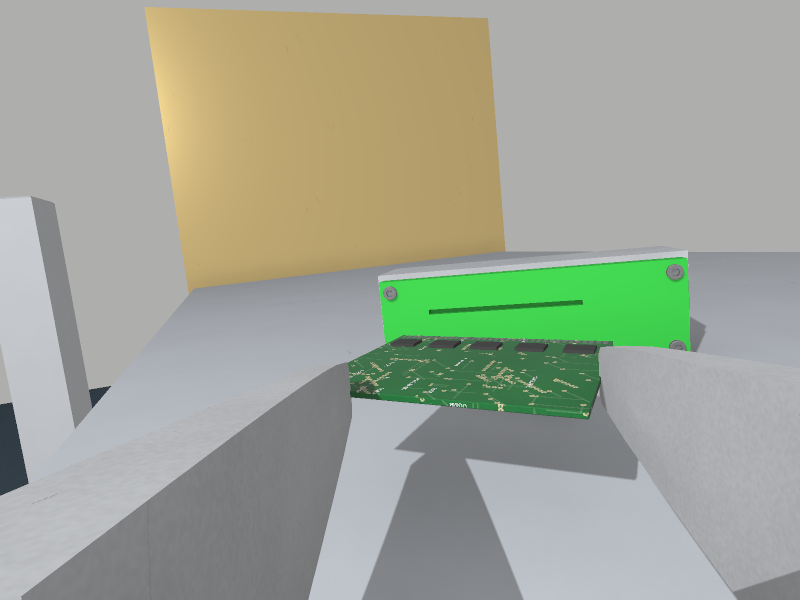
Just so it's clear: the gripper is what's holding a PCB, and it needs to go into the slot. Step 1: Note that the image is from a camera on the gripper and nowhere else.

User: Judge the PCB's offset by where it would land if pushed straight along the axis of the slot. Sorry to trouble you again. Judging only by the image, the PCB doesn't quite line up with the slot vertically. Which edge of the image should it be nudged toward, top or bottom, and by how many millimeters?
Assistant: Bottom, 1.2 mm

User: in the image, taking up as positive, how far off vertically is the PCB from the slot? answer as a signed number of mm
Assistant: +1.2 mm

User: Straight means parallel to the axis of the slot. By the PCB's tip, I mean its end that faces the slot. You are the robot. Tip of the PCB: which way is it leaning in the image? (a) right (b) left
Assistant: a

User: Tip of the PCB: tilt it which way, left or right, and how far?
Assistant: 13° to the left

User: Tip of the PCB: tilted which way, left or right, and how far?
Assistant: 13° to the right

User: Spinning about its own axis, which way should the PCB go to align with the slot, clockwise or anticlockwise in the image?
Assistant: It should go anticlockwise.

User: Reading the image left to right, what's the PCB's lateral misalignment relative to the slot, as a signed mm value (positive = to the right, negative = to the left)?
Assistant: +0.9 mm
